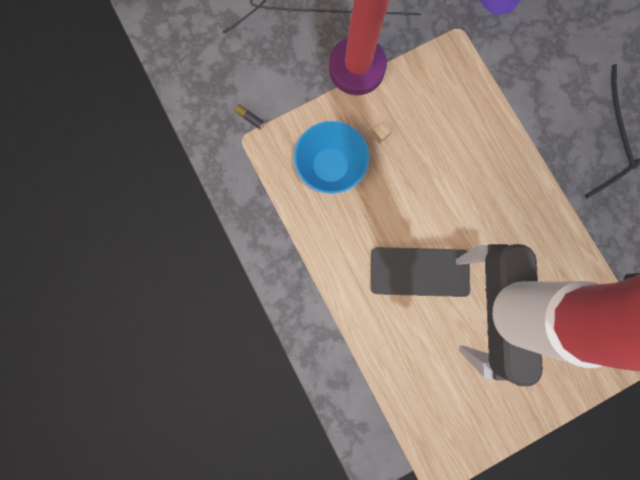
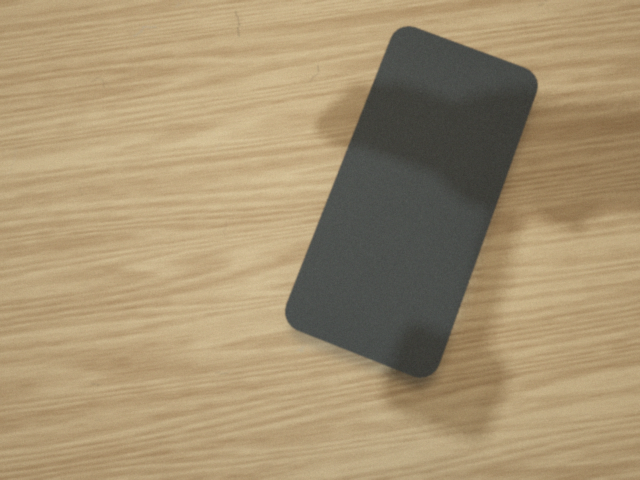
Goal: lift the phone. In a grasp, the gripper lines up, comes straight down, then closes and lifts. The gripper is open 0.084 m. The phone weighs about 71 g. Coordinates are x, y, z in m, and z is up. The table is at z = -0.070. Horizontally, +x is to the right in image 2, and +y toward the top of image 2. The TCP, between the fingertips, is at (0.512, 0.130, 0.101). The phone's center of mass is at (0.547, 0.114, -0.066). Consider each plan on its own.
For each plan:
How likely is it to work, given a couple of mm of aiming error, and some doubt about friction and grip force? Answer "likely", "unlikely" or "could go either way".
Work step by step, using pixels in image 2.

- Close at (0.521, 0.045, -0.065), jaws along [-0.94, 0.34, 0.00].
Open fingertips: (264, 320) and (446, 387)
Their height above the table: 0.005 m
Way in: clear.
The fingers overlap it by 0.004 m from their tips.
They meet a corner or a slope.
That's too steep for friction to hold.
Answer: unlikely

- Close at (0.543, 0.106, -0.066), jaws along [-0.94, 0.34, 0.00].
Open fingertips: (315, 183) and (492, 247)
Their height above the table: 0.004 m
Way in: clear.
The fingers overlap it by 0.005 m from their tips.
Width at the pads: 0.069 m
Once gripped, the pads press on it head-on.
Weight: about 71 g
Center of mass: (412, 197), 0.009 m horizontally from the middle of where it's gripped
The pads can hold that.
Answer: likely

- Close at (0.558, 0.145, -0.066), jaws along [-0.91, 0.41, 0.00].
Open fingertips: (351, 94) and (521, 167)
Their height above the table: 0.004 m
Way in: clear.
The fingers overlap it by 0.004 m from their tips.
Width at the pads: 0.070 m
Once gripped, the pads press on it head-on.
Weight: about 71 g
Center of mass: (412, 197), 0.033 m horizontally from the middle of where it's gripped
The pads can hold that.
Answer: likely

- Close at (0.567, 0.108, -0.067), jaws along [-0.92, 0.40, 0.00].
Open fingertips: (370, 175) and (542, 248)
Their height above the table: 0.003 m
Way in: a finger hits the phone at (361, 173).
Answer: unlikely

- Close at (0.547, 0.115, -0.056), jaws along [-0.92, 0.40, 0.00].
Open fingertips: (327, 152) and (510, 231)
Their height above the table: 0.014 m
Way in: clear.
Between the pads: nothing. They close 0.006 m short of it.
Answer: unlikely

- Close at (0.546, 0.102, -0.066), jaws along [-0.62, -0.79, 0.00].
Open fingertips: (352, 299) and (465, 152)
Their height above the table: 0.004 m
Way in: a finger hits the phone at (470, 139).
Answer: unlikely
